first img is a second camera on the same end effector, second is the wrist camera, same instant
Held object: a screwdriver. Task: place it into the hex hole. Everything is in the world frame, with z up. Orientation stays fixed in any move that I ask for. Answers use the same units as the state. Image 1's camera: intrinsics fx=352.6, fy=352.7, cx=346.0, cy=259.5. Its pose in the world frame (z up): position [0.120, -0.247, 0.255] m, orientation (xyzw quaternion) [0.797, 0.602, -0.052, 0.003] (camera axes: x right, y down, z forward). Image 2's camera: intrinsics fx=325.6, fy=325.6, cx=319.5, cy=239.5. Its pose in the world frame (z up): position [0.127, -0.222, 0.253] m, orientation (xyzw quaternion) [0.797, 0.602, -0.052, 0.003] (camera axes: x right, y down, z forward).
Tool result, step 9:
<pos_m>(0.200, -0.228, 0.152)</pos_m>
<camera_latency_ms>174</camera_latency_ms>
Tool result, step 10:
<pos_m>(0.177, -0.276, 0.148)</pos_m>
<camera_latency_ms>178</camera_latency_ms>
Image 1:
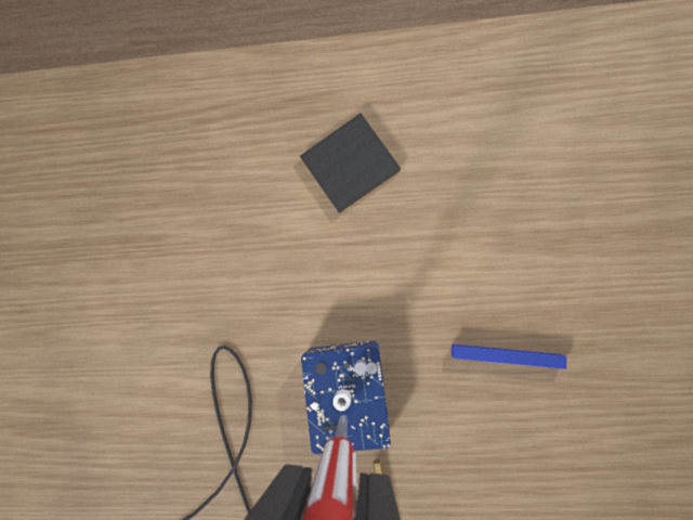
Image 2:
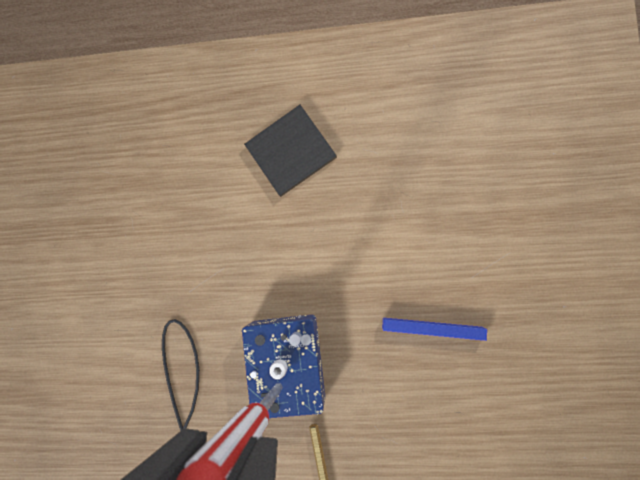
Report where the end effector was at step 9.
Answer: (0.200, -0.228, 0.152)

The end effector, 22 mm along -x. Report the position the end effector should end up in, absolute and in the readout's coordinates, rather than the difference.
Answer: (0.155, -0.276, 0.148)
